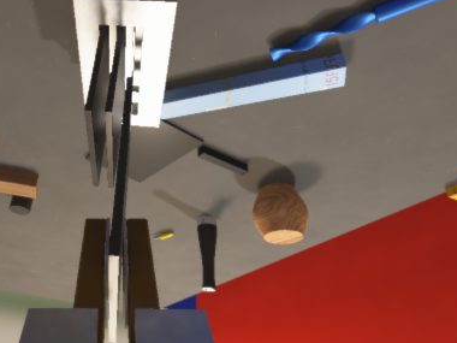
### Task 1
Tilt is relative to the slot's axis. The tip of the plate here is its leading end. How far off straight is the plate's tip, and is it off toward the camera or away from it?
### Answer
12.2°, away from the camera

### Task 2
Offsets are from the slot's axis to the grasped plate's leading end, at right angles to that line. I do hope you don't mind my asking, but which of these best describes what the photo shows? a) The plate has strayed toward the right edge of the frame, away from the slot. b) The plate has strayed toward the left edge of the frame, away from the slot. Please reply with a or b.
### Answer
b

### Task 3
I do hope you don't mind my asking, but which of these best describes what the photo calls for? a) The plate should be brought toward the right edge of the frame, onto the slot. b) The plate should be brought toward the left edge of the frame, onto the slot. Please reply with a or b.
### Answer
a

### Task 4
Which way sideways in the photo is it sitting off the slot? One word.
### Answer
left
